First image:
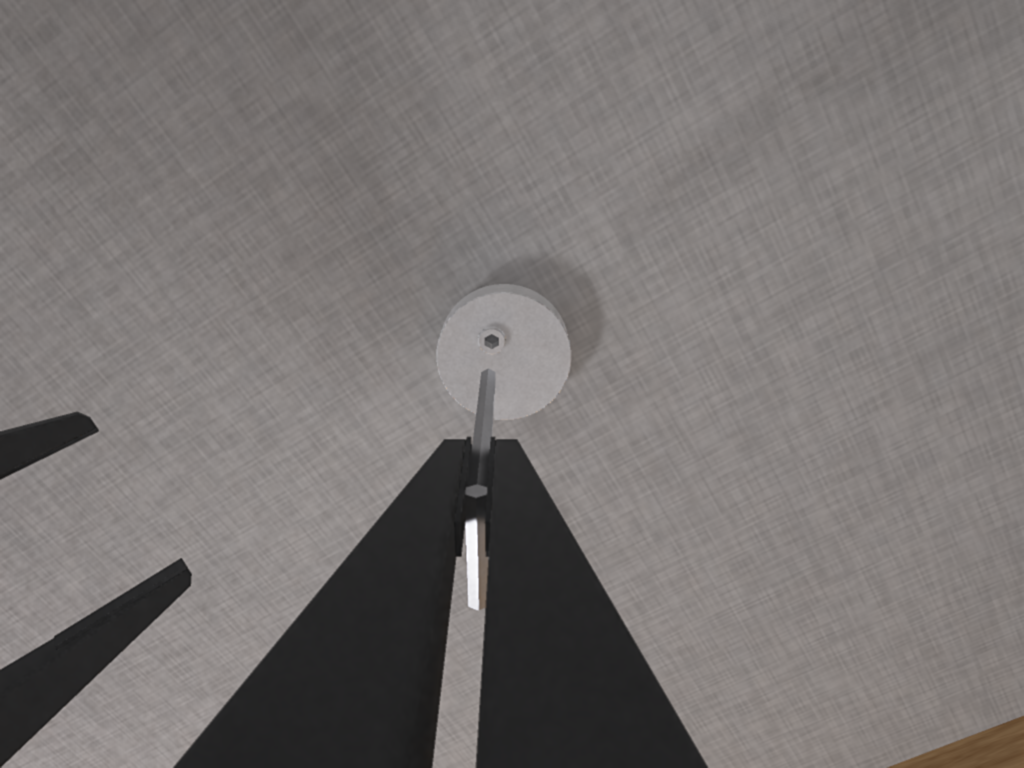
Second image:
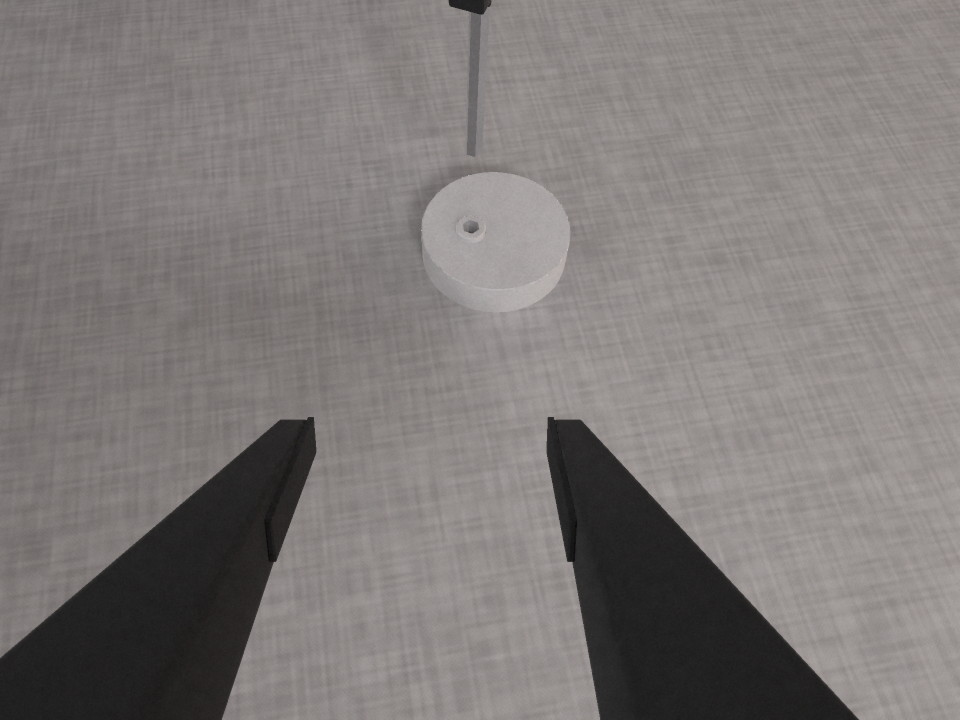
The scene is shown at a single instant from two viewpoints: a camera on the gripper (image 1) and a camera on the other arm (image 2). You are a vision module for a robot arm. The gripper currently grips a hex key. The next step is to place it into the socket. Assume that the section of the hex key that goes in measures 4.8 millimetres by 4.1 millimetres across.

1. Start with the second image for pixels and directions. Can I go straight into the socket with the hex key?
Yes. It's lined up and straight, so guide it straight in.
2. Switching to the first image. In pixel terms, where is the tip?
(488, 375)
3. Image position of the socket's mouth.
(491, 341)
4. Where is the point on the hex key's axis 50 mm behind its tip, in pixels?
(480, 457)
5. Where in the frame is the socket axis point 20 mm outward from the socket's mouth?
(489, 361)
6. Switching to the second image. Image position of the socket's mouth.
(470, 226)
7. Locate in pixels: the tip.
(473, 151)
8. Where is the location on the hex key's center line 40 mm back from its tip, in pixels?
(478, 24)
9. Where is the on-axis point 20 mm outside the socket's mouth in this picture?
(472, 181)
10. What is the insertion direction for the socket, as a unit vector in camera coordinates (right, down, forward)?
[-0.02, 0.49, 0.87]
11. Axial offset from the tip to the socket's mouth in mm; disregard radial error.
32.0 mm
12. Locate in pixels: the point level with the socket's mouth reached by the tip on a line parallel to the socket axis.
(470, 226)
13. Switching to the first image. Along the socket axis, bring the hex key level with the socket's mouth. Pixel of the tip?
(491, 341)
